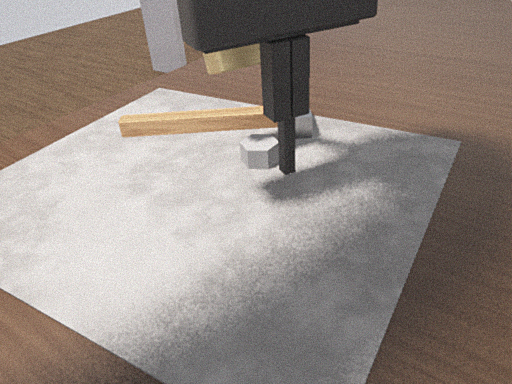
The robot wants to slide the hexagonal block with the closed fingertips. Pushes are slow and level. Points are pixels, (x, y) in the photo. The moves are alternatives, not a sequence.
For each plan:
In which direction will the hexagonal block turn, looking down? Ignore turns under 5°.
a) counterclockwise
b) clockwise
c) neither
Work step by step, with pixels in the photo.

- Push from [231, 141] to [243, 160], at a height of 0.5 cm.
Center of mass: [259, 151]
Looking along the push, its line passes 1.7 cm right of the center of mass.
Pushing on the right turns it counterclockwise.
Answer: a

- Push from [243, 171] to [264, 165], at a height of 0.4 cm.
Center of mass: [259, 151]
Looking along the push, its line passes 1.7 cm right of the center of mass.
Pushing on the right turns it counterclockwise.
Answer: a

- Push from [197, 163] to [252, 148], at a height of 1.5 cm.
Center of mass: [259, 151]
Looking along the push, its line passes 0.1 cm left of the center of mass.
That leaves almost no lever to turn it.
Answer: c

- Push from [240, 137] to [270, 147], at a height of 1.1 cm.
Center of mass: [259, 151]
Looking along the push, its line passes 1.1 cm left of the center of mass.
Pushing on the left turns it clockwise.
Answer: b

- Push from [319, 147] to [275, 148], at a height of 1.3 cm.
Center of mass: [259, 151]
The line of the push goes through the center of mass.
That leaves almost no lever to turn it.
Answer: c
